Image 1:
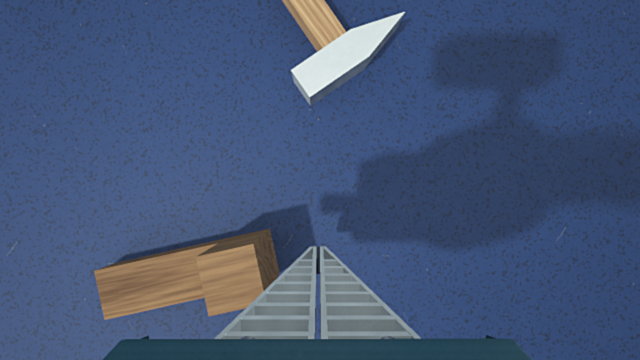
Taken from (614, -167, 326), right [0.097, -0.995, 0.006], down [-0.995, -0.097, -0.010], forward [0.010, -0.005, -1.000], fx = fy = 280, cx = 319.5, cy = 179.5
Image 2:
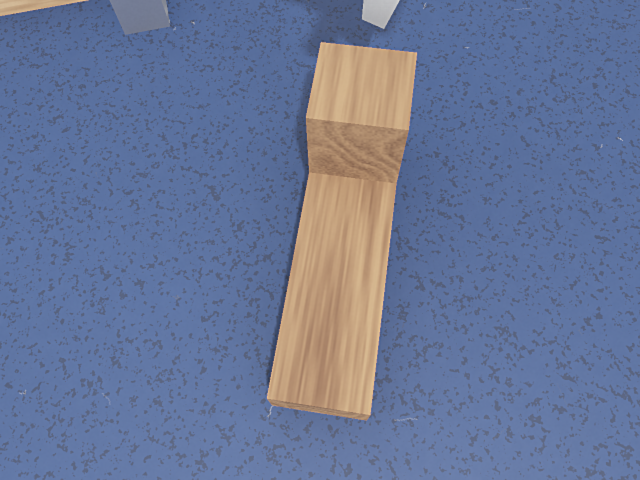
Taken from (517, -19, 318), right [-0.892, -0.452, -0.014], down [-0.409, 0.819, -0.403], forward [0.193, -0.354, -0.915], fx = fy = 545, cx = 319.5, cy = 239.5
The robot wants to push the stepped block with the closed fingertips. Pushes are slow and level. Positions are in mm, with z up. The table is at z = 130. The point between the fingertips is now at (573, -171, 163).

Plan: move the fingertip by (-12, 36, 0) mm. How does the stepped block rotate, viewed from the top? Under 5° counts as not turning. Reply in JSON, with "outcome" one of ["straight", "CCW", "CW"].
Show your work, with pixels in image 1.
The push goes from (318, 253) to (254, 268).
In image 1, it goes mostly left.
The center of mass is at (206, 271). Projected to the push's height, it's at (195, 280).
The push's line passes through the center of mass.
Pushing left, through the center of mass, slides it with almost no turn.
Answer: {"outcome": "straight"}

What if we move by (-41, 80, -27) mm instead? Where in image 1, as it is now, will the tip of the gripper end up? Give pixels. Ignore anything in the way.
(194, 292)

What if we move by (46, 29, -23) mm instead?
(281, 172)

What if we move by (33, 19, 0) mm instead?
(291, 193)
